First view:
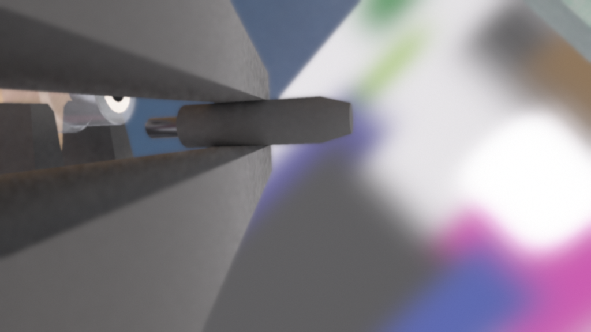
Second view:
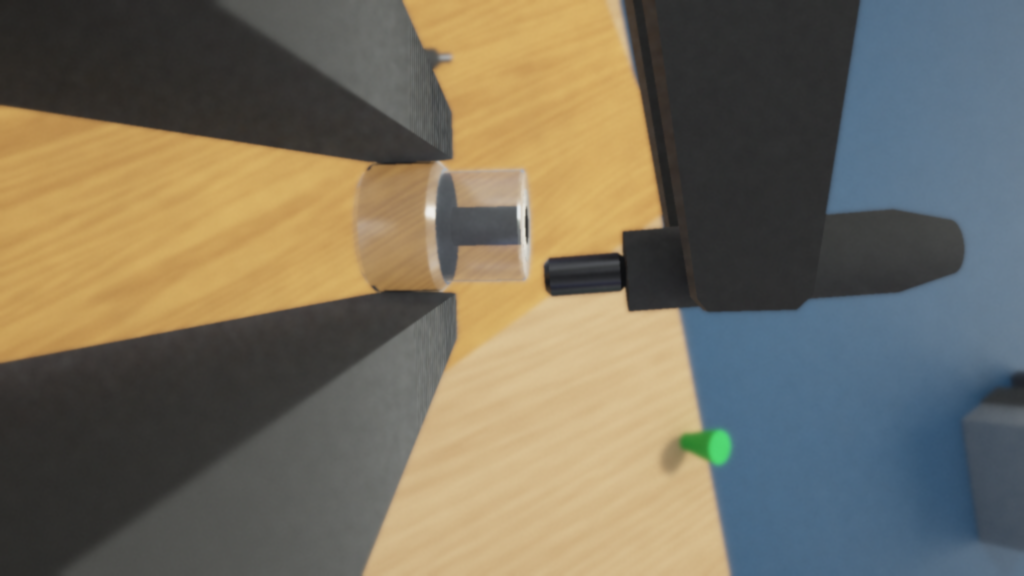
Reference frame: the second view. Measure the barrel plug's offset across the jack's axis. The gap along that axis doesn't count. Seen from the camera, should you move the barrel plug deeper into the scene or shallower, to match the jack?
Deeper
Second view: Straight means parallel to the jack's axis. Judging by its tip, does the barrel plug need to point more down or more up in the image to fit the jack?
up
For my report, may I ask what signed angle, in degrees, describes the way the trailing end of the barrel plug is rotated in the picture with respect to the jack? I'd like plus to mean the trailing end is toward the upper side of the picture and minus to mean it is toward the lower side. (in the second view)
+4°
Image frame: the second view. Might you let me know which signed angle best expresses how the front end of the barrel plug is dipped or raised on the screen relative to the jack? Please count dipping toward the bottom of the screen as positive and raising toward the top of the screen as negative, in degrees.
+4°
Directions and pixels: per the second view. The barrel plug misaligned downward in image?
Yes
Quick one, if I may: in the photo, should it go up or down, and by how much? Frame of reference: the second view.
Up, 8 mm
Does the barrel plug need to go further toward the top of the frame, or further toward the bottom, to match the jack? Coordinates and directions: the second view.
Further toward the top
